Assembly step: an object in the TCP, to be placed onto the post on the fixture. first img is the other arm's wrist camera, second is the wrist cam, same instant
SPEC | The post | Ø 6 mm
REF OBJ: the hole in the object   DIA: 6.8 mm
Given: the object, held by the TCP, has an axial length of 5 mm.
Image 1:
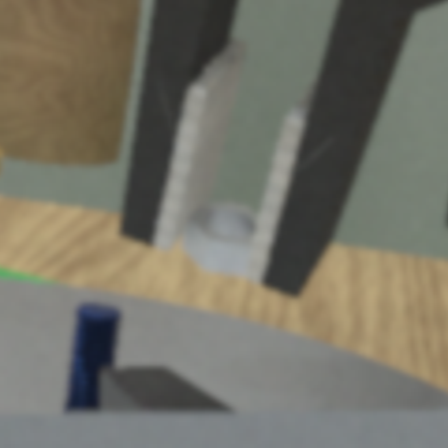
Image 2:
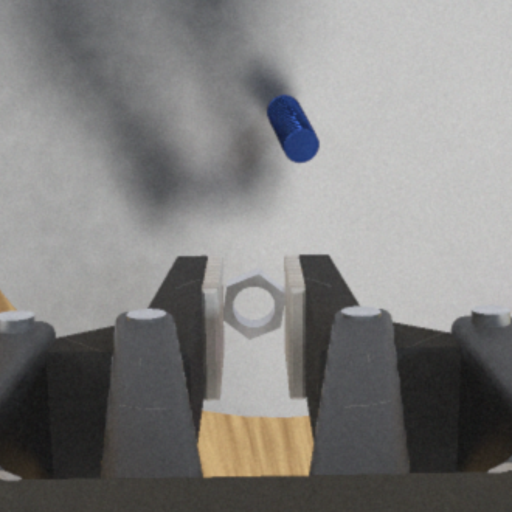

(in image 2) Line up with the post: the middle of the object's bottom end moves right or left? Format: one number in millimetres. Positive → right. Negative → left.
16

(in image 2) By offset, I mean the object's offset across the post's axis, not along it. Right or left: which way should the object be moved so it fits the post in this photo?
right

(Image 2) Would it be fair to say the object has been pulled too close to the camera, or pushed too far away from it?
pushed

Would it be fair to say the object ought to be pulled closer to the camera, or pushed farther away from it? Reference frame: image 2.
pulled

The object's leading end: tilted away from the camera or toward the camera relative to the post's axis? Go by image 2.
Away

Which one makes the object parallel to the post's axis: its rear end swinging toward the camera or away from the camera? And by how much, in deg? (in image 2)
21.5° away
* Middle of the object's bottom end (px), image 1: [221, 254]
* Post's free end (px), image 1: [99, 308]
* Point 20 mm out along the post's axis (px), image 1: [119, 150]
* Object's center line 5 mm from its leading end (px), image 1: [229, 223]
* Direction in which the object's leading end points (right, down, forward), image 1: [-0.07, 0.81, 0.58]
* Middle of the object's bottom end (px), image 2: [253, 299]
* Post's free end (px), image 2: [301, 147]
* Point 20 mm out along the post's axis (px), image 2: [331, 205]
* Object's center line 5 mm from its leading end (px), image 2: [254, 307]
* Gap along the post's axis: 4 mm
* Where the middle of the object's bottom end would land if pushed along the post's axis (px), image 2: [249, 286]
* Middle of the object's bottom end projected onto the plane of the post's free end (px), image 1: [217, 283]

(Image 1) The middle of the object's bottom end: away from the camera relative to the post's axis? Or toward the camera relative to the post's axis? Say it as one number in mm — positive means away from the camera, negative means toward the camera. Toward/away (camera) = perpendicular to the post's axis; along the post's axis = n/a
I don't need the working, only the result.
22

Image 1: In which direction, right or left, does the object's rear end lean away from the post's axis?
Right

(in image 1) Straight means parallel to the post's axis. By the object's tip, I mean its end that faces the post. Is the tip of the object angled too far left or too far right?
Too far left
